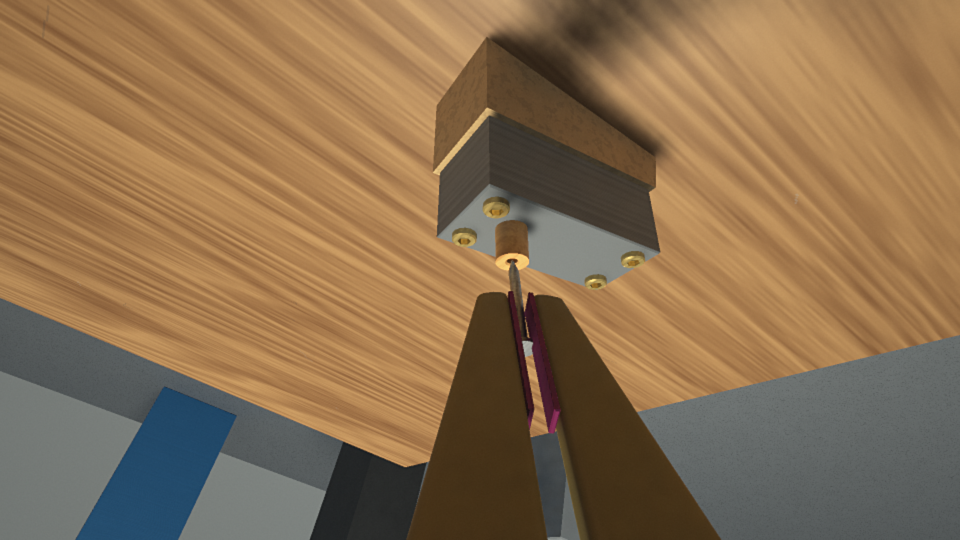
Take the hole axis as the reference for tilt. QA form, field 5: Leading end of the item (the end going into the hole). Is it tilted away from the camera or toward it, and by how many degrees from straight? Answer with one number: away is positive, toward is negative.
15°
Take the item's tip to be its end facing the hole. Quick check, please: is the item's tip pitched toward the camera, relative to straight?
No
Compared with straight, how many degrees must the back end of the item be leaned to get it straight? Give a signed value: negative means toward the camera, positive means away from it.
+15°
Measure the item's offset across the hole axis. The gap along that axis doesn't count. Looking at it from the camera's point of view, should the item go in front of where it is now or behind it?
behind
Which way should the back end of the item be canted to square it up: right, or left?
It should be canted left.
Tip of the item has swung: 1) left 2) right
1
